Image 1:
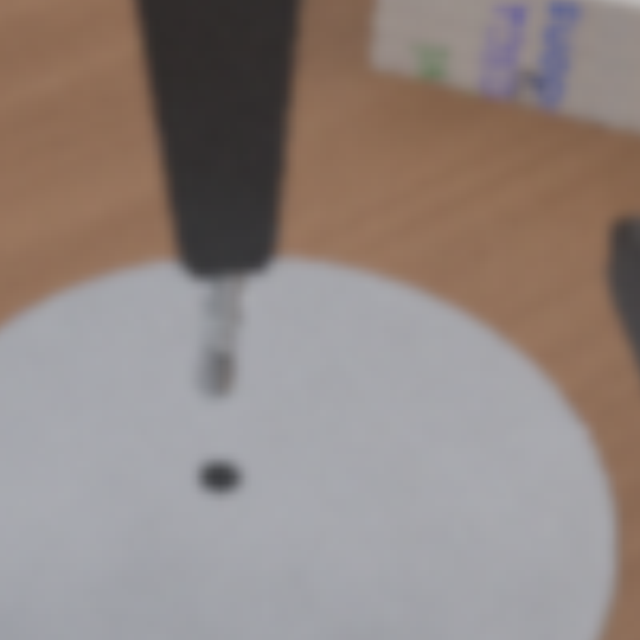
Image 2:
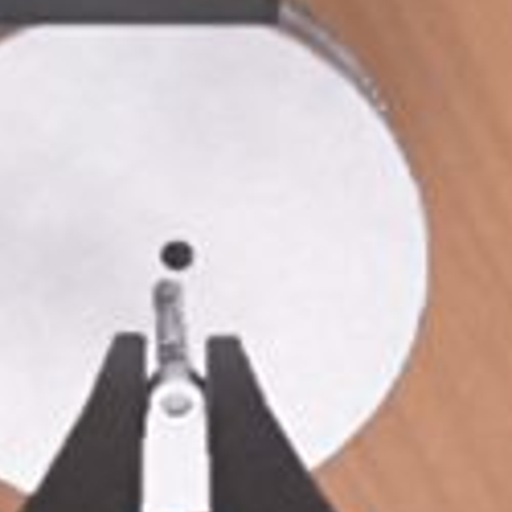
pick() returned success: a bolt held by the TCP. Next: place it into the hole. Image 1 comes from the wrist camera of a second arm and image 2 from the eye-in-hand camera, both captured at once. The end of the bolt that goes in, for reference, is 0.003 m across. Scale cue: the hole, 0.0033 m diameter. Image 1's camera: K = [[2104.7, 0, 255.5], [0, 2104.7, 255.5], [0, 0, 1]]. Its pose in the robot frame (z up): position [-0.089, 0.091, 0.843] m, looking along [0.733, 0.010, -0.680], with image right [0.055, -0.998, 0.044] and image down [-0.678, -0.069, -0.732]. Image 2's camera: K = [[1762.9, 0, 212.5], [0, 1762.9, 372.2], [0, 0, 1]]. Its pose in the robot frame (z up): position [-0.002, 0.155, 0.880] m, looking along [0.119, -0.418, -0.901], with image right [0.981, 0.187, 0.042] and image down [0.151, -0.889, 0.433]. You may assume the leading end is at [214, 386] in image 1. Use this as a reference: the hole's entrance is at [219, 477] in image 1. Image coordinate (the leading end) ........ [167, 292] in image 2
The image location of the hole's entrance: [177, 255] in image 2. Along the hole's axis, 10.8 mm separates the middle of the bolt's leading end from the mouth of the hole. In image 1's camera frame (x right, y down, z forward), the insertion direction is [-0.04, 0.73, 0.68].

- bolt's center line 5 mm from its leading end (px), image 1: [220, 334]
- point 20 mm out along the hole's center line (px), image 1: [229, 278]
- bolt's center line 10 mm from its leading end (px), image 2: [171, 345]
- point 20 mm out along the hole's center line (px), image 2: [183, 344]
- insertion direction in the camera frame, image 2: [-0.04, -0.43, 0.90]
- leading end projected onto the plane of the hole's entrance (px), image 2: [165, 246]
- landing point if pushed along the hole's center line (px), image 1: [209, 489]
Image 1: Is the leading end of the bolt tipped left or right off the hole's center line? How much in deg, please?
left, 3 degrees
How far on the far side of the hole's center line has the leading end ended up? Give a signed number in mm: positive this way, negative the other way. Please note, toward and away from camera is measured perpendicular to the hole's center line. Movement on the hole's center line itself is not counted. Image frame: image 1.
-1
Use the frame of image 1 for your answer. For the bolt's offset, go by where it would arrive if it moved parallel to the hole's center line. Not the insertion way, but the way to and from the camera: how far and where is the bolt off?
1 mm too close to the camera
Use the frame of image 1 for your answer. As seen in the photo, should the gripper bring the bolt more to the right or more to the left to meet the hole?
It should bring it more to the right.
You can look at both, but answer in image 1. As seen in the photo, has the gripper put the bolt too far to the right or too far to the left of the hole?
It has put it too far to the left.
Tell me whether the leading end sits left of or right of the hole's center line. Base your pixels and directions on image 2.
left
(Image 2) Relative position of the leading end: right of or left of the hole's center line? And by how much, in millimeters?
left, 1 mm
